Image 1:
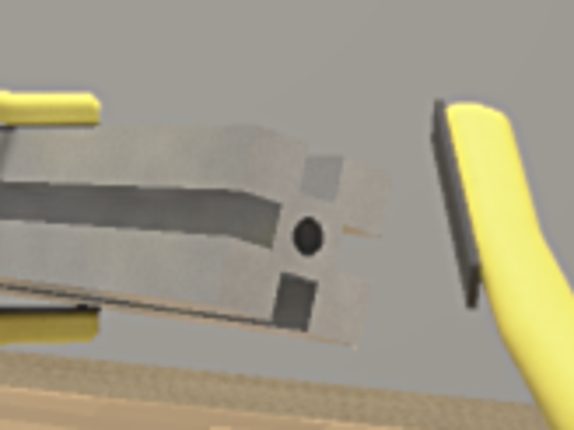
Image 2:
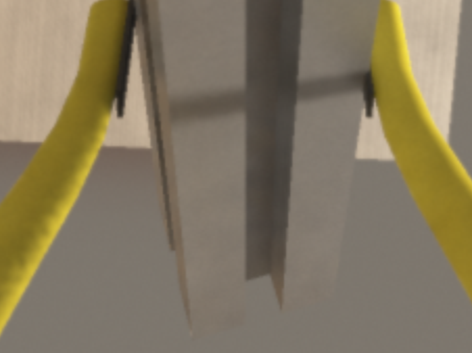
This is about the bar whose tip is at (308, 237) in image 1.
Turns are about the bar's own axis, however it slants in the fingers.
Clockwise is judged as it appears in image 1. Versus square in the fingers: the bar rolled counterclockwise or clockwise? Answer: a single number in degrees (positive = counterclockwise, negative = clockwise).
-16
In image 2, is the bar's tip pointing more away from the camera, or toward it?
away
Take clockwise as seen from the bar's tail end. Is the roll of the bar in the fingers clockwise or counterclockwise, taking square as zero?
counterclockwise
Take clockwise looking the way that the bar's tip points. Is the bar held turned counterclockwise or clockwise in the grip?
counterclockwise
